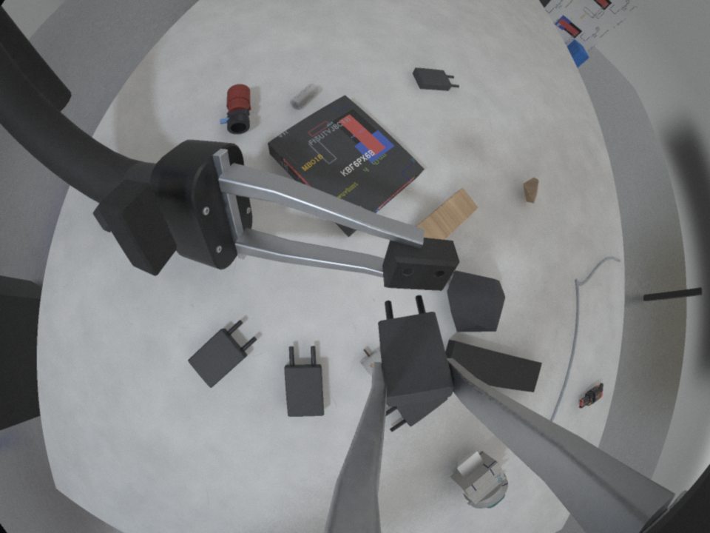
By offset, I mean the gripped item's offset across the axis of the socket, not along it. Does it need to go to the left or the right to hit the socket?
right

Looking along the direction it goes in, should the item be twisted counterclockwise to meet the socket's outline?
No.

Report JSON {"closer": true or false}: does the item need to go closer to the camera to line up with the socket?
{"closer": true}

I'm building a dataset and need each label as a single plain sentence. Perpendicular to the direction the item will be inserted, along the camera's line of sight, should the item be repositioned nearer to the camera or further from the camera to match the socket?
It should be repositioned nearer to the camera.

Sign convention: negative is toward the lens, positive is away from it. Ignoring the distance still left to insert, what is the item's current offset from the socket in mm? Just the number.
17.9

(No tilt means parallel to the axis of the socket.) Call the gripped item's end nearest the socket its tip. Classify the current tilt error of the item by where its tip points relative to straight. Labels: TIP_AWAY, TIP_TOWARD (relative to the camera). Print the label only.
TIP_AWAY

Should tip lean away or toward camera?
toward

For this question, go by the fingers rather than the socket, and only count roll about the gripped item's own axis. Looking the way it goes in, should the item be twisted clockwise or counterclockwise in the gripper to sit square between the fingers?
It should be twisted clockwise in the gripper.

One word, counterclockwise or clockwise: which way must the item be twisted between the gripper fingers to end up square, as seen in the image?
clockwise

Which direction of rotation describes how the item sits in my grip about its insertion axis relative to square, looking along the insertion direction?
Counterclockwise

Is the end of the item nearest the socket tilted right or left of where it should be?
left

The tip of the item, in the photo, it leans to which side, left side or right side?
left

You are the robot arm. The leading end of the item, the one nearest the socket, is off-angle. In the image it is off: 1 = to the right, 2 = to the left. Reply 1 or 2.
2
